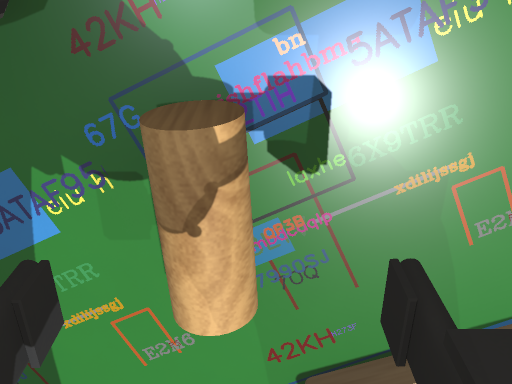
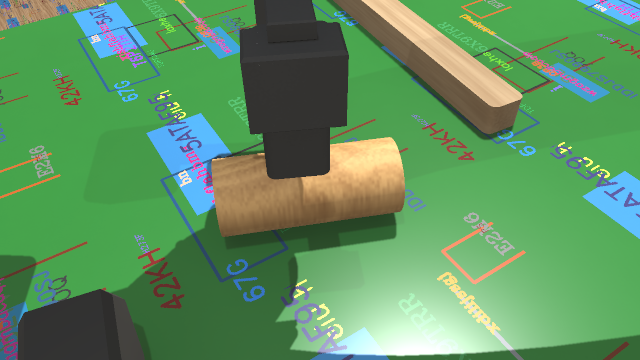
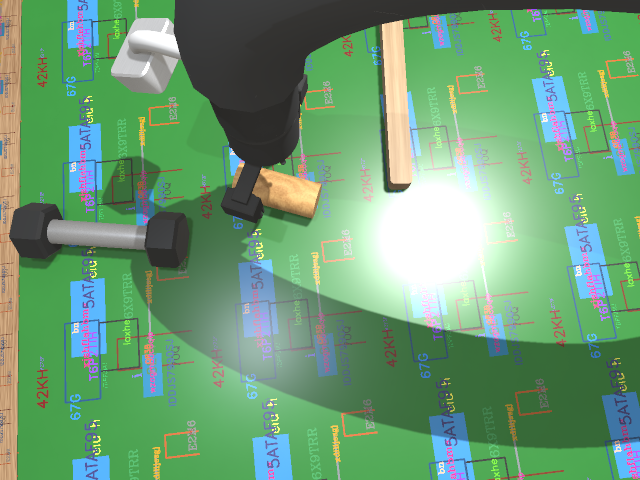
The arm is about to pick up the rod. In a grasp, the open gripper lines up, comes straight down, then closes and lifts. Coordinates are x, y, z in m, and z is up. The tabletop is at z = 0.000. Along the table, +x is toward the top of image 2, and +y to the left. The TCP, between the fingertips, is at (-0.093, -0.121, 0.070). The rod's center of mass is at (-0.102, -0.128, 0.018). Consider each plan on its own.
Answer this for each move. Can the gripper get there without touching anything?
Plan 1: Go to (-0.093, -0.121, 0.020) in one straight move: Yes.
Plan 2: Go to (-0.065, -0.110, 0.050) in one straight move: Yes.
